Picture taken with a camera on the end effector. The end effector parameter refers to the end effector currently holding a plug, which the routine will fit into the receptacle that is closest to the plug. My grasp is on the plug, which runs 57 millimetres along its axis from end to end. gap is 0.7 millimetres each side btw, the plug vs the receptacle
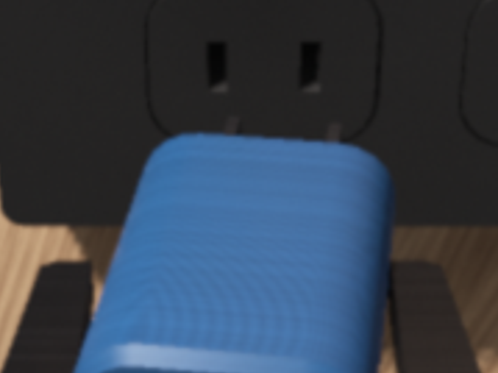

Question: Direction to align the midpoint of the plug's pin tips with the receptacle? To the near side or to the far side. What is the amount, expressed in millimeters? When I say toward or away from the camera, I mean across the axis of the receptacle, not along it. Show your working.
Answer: Tip at (284, 140), receptacle at (263, 67)
Gap along the axis ≈ 18.7 mm
Pushed straight in, it lands at (281, 70)
Its miss has a component of 3.9 px to the far side
Scale that way ≈ 6.6 px/mm
Offset = 3.9 / 6.6 = 0.6 mm
Answer: near side, 0.6 mm
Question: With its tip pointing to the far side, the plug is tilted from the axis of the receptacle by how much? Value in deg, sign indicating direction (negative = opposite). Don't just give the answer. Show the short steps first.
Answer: Tip at (284, 140)
30 mm back along its center line: (254, 280)
If it were straight, that would be at (290, 278)
The difference has a component of 1.7 px to the far side
At about 7.34 px/mm, that's 1.7 / 7.34 = 0.2 mm
Its rear end leans asin(0.2 / 30) = 0° that way
Answer: 0
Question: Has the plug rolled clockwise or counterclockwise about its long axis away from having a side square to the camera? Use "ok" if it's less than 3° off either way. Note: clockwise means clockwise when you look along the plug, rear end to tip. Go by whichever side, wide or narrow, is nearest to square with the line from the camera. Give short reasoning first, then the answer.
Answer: Across its tip, its midline runs from (228, 136) to (340, 144)
Square to the camera, that would run from (229, 128) to (339, 152)
So it's rolled about 10° counterclockwise
Answer: counterclockwise
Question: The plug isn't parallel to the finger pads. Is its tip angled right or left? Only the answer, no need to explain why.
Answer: right
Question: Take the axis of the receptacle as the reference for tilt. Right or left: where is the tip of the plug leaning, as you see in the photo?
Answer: right
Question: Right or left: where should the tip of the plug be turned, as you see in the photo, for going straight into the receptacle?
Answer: left
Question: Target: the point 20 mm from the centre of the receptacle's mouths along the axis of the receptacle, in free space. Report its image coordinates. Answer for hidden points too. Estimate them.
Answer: (265, 142)
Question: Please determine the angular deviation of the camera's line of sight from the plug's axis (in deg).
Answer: 32°
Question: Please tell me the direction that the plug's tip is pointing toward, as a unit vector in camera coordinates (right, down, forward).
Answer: [0.13, -0.61, 0.78]
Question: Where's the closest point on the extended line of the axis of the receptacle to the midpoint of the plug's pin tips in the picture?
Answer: (265, 136)
